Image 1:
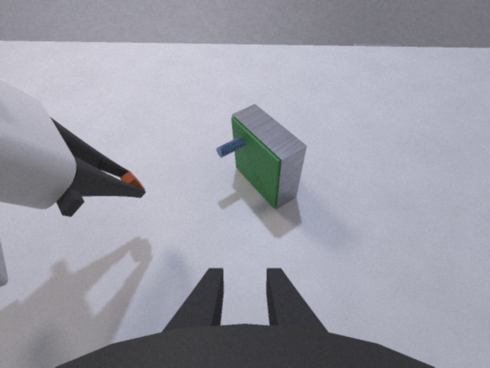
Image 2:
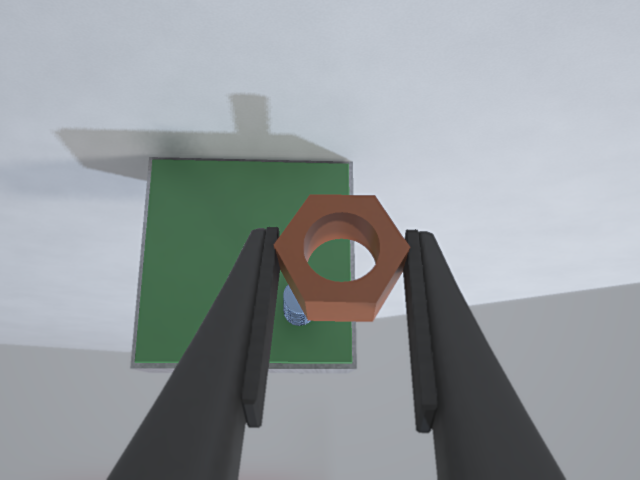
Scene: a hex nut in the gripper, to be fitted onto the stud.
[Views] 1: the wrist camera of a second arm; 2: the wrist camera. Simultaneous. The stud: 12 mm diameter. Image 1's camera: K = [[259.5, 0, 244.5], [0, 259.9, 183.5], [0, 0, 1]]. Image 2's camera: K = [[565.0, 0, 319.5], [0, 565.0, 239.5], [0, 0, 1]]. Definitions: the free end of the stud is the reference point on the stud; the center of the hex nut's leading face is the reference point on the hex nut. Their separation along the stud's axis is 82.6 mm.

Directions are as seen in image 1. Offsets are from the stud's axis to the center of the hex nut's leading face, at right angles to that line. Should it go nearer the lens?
No
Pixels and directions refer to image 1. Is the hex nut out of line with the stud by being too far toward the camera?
Yes
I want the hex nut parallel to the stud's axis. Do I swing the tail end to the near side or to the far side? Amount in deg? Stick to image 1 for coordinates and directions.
near side, 3 deg
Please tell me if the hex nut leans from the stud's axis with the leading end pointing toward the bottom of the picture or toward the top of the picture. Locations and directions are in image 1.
up
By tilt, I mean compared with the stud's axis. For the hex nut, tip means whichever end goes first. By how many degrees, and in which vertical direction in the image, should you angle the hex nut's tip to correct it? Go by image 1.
10° down
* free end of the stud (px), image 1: (219, 152)
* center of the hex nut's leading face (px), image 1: (137, 180)
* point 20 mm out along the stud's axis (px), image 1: (202, 161)
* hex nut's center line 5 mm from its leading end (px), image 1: (133, 183)
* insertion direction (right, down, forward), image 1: [0.82, -0.47, 0.32]
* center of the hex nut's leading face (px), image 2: (341, 270)
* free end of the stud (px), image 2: (301, 296)
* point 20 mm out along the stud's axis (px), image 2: (303, 283)
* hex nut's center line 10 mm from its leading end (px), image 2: (341, 246)
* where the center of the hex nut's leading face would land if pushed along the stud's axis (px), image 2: (316, 329)
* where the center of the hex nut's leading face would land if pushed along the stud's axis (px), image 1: (215, 142)
